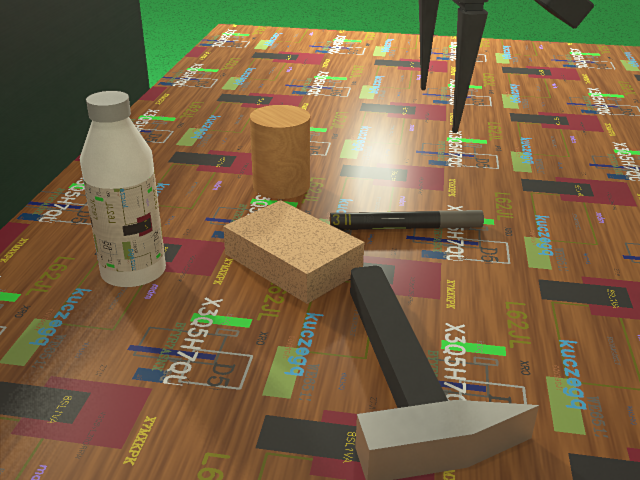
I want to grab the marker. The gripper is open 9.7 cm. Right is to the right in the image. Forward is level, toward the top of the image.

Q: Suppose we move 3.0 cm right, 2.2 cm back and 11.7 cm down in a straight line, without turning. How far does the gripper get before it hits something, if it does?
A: About 11.5 cm
